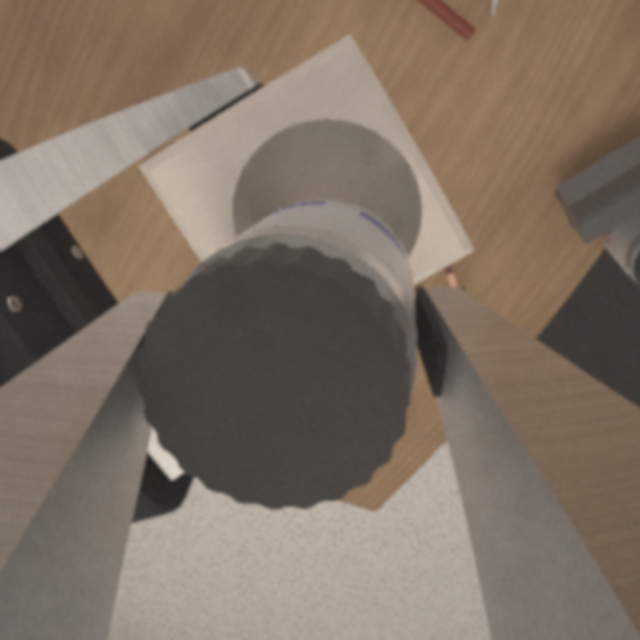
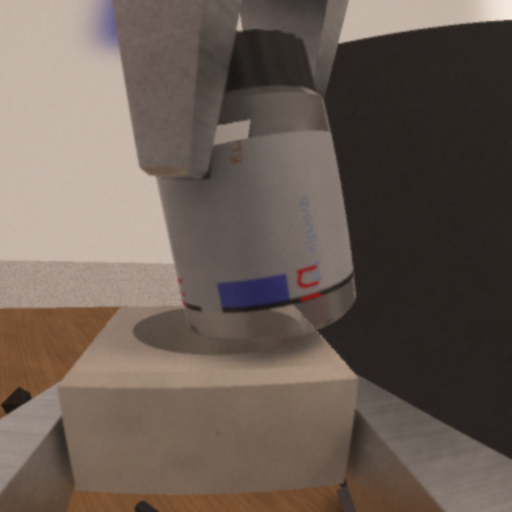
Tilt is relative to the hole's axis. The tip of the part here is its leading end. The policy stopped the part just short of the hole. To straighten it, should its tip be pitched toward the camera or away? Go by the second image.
Its tip should be pitched toward the camera.

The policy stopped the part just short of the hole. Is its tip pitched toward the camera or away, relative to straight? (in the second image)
Its tip is pitched away from the camera.

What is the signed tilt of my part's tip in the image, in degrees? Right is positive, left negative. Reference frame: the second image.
9°

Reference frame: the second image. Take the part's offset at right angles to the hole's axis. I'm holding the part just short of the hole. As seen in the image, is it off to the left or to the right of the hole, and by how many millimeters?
To the right, 14.2 mm

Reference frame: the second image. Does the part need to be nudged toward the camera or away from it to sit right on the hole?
Away from it
